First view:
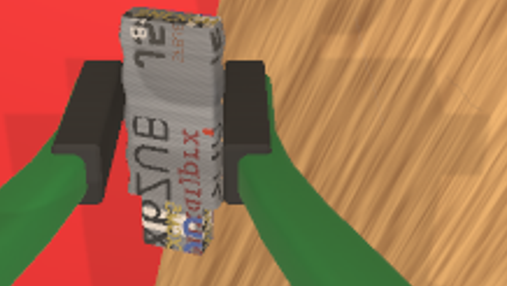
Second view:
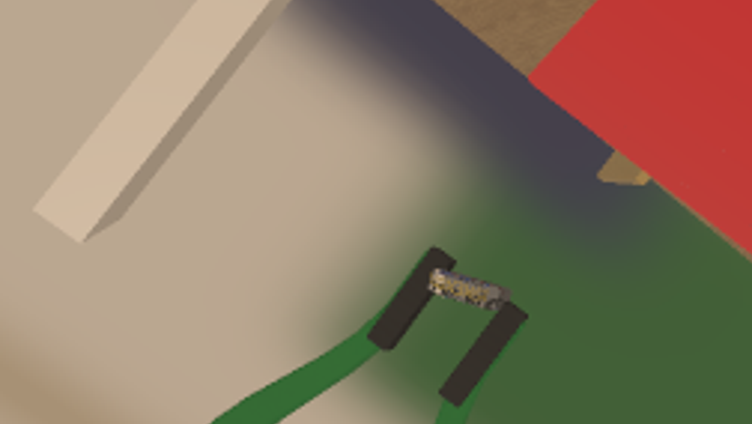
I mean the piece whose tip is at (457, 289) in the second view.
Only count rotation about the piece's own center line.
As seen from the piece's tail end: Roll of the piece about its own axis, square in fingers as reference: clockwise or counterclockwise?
clockwise

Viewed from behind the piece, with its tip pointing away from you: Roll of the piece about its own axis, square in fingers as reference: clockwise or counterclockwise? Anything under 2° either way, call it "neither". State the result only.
clockwise

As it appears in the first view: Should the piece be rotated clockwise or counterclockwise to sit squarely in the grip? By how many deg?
counterclockwise, 20°
